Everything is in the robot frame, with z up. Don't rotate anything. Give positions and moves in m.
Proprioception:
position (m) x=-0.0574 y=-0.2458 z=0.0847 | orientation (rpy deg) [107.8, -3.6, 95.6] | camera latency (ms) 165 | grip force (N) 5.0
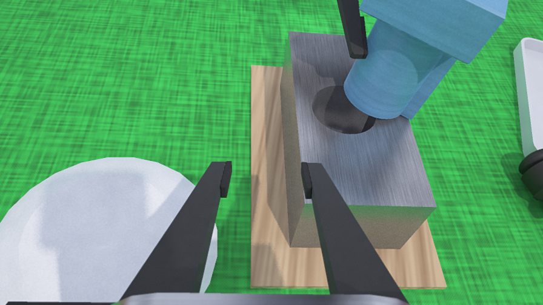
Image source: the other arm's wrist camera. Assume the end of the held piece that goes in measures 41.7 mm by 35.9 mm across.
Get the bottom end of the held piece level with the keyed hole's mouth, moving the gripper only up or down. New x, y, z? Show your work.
Now at x=-0.0574 y=-0.2458 z=0.0847
Move by x=0.0000 y=0.0000 z=-0.0032
x: -0.0574 + 0.0000 = -0.0574
y: -0.2458 + 0.0000 = -0.2458
z: 0.0847 - 0.0032 = 0.0815
=> x=-0.0574 y=-0.2458 z=0.0815
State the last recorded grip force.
5.0 N
